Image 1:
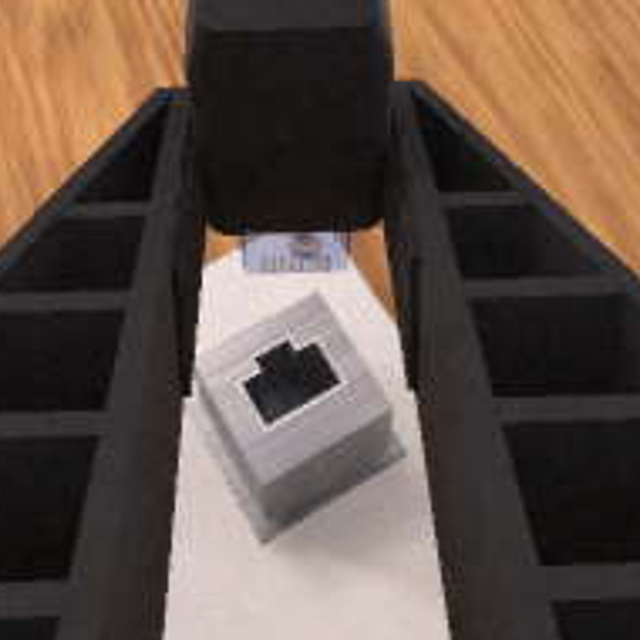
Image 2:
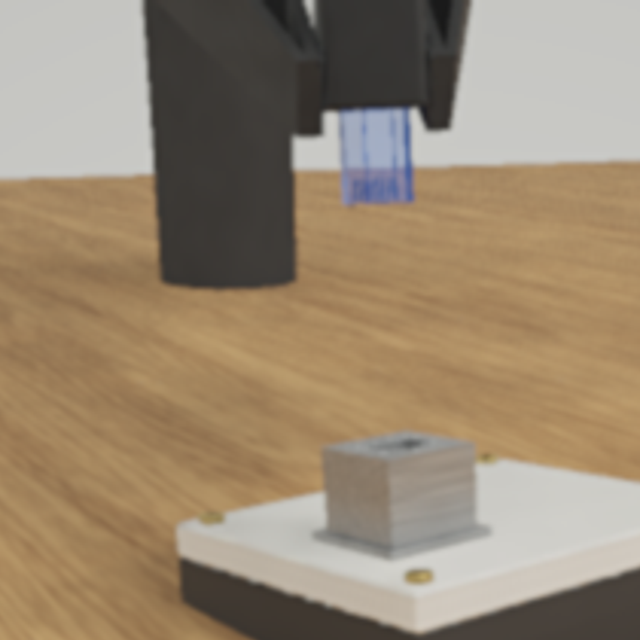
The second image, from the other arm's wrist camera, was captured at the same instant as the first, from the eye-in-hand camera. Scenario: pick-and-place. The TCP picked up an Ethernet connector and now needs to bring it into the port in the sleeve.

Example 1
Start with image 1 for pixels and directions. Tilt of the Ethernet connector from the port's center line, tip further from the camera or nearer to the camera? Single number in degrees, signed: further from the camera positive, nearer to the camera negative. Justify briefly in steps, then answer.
Tip at (295, 247)
30 mm back along its center line: (290, 96)
If it were straight, that would be at (290, 96)
The difference has a component of 0.0 px further from the camera
At about 8.84 px/mm, that's 0.0 / 8.84 = 0.0 mm
Its rear end leans asin(0.0 / 30) = 0° that way
So: 0
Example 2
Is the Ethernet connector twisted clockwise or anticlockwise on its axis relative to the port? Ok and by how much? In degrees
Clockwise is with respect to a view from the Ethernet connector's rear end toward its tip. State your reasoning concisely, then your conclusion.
Across its tip, its midline runs from (244, 248) to (347, 245)
Matched to the port, that would run from (250, 271) to (339, 223)
So it's rolled about 29° clockwise
So: 29 deg clockwise
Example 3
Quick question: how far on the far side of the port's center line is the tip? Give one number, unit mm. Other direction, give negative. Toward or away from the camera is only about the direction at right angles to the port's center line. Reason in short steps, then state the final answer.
Image 1: tip at (295, 247), port at (291, 383)
Image 2: tip at (378, 203), port at (397, 444)
Let g be the gap along the axis, d the offset away from image 1's camera, and s the offset to the right in image 1
s ≈ 1.2 mm
In image 1 it looks 14.5 mm out along the axis: 0.37 g + 0.93 d - 0.01 s = 14.5
In image 2 it looks 41.6 mm out along the axis: 0.98 g - 0.17 d - 0.03 s = 41.6
Solving: g = 42.3 mm, d = -1.2 mm
So: -1.2
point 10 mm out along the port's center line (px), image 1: (290, 354)
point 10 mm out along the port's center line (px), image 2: (395, 390)
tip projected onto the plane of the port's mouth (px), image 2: (390, 444)
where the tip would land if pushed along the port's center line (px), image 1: (300, 389)
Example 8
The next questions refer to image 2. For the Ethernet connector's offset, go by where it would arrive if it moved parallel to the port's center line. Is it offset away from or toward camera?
Away
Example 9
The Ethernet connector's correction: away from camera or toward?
Toward the camera.
